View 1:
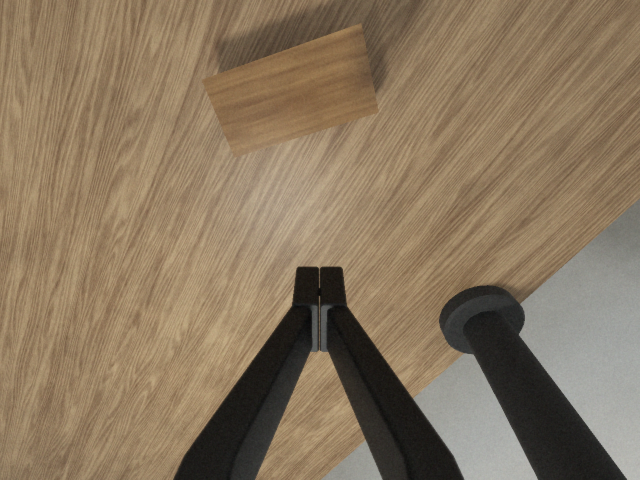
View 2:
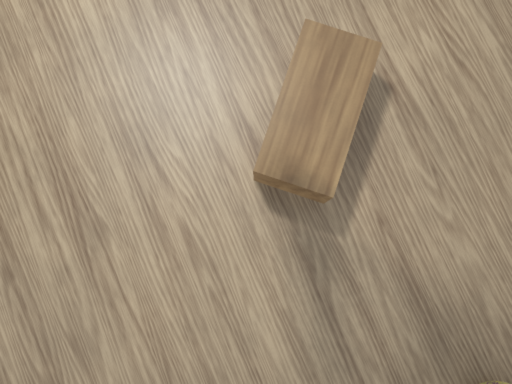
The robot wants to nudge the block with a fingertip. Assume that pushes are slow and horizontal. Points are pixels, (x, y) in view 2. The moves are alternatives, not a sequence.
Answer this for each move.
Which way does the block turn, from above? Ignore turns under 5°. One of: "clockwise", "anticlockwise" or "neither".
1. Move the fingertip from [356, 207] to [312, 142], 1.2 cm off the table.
clockwise
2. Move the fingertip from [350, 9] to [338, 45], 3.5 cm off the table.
neither
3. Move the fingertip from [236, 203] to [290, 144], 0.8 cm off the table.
neither
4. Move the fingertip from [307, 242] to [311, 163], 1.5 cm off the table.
neither
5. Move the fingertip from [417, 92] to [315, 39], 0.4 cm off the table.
anticlockwise
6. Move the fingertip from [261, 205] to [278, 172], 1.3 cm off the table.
neither
